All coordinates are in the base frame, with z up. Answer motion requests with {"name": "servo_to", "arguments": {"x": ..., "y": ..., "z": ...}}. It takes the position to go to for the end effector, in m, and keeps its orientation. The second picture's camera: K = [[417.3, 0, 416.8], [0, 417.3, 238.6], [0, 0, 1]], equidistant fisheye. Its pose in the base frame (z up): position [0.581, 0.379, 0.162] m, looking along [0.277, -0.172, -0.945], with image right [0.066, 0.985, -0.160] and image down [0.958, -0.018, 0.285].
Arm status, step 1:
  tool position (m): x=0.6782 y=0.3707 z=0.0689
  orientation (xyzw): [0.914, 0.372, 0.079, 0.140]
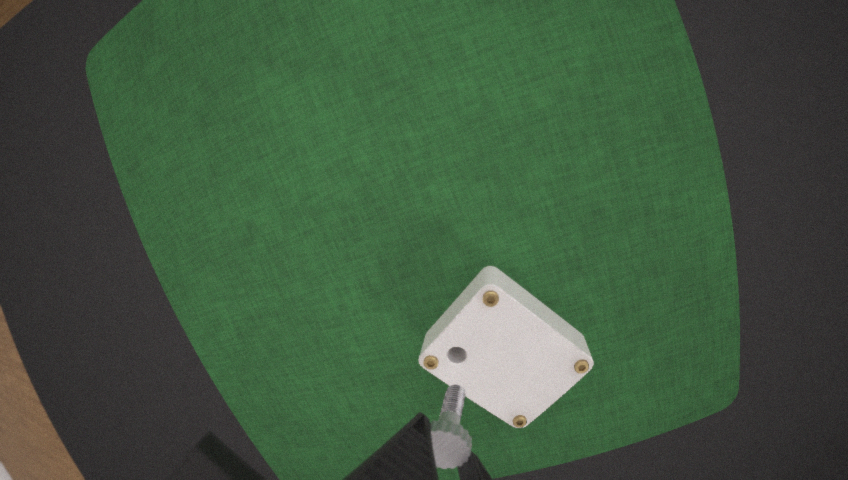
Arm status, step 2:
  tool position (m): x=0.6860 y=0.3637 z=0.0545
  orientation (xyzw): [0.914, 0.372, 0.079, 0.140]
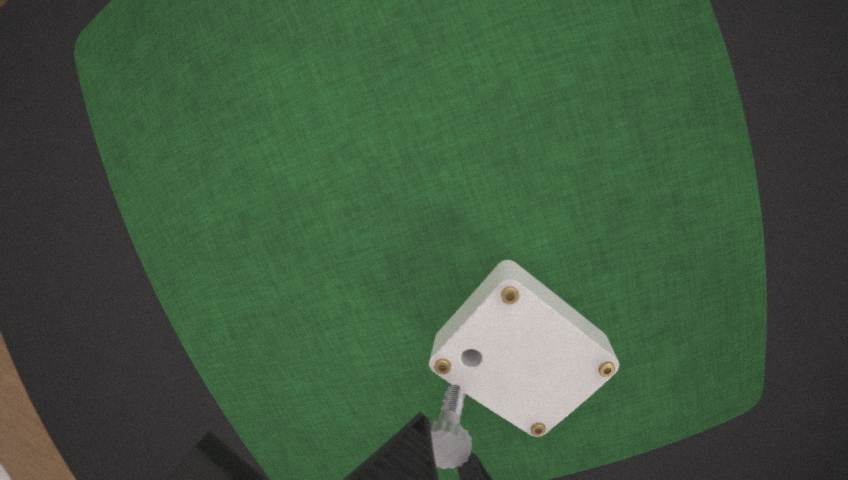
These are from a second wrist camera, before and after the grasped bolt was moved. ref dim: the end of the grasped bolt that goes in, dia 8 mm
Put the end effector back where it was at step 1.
{"name": "servo_to", "arguments": {"x": 0.6782, "y": 0.3707, "z": 0.0689}}
